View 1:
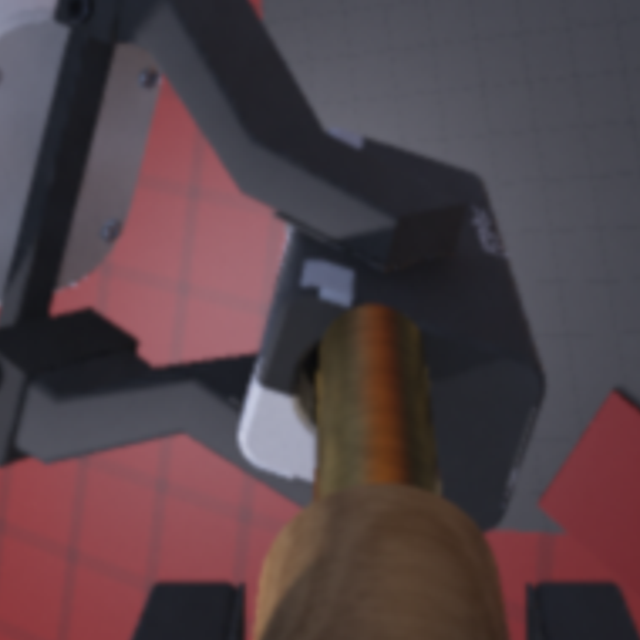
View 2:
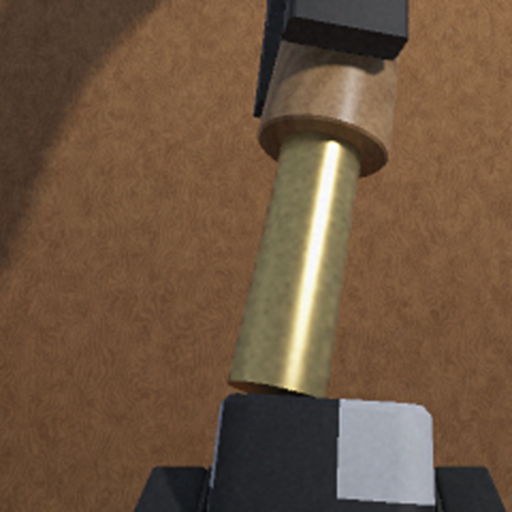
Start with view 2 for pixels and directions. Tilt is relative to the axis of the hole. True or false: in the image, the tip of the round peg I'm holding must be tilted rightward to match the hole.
True
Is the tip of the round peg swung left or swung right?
It's swung left.
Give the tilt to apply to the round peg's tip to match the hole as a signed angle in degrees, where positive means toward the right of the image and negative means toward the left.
+7°
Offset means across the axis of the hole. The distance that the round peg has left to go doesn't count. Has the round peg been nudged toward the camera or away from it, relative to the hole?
Away from it
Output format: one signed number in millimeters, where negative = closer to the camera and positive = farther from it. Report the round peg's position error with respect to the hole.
2.0
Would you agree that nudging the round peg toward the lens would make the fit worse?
No
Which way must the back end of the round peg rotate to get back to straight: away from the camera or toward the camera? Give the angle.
Toward the camera, 3°
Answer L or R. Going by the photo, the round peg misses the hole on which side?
L
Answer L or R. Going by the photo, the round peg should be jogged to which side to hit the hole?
R
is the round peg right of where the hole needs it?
no
